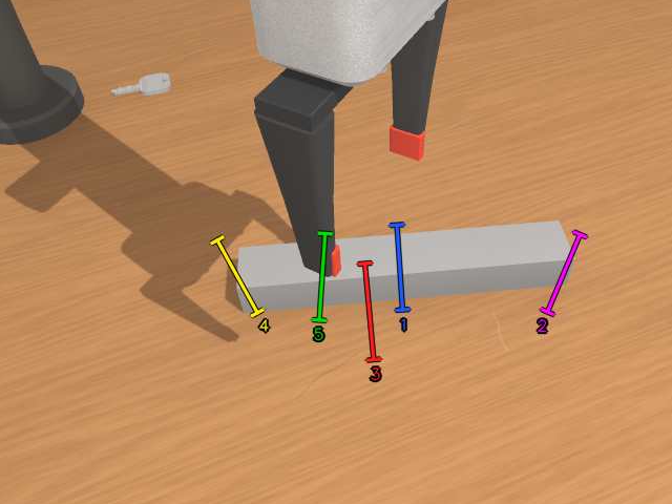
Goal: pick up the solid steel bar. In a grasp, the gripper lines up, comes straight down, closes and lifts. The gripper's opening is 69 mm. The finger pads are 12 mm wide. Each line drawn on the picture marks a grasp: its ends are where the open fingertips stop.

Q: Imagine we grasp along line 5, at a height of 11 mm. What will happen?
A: It swings in the fingers, since they grip too far from its center of mass.
